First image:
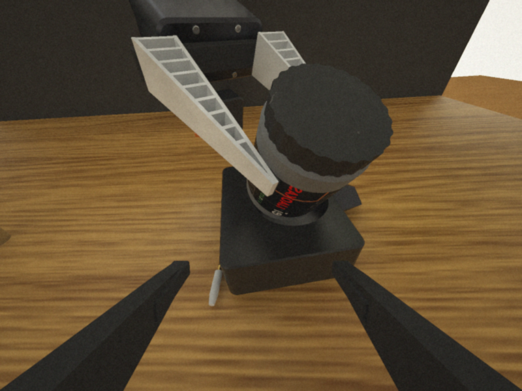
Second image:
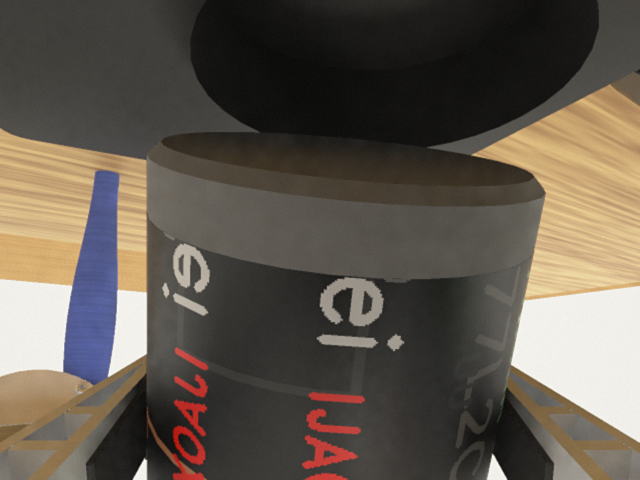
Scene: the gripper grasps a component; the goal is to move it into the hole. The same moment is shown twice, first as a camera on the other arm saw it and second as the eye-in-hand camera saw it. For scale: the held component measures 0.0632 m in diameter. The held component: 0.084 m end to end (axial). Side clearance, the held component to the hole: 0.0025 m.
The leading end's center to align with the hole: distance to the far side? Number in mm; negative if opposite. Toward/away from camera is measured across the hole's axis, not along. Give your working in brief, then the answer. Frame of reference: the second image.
The second image: leading end at (346, 152), hole at (385, 74)
The first image: leading end at (282, 185), hole at (290, 197)
Let g be the gap along the axis, d the offset away from the second image's camera, and s the offset to the right in the second image
s ≈ -7.1 mm
In the second image it looks 11.9 mm out along the axis: 0.85 g + 0.52 d + 0.02 s = 11.9
In the first image it looks 10.2 mm out along the axis: 0.76 g - 0.41 d + 0.5 s = 10.2
Solving: g = 16.3 mm, d = -3.4 mm
Final answer: +3.4
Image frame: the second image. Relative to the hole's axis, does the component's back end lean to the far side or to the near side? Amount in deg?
30 degrees to the far side
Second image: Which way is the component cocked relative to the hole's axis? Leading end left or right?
right
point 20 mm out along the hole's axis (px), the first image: (291, 180)
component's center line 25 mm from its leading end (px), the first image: (291, 171)
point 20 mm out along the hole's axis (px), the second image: (389, 179)
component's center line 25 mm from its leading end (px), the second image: (331, 292)
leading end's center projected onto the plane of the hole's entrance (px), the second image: (344, 66)
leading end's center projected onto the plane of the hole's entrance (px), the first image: (282, 199)
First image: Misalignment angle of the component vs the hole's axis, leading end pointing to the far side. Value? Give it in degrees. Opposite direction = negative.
+26
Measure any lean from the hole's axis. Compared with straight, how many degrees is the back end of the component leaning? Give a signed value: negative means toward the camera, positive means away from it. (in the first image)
-26°
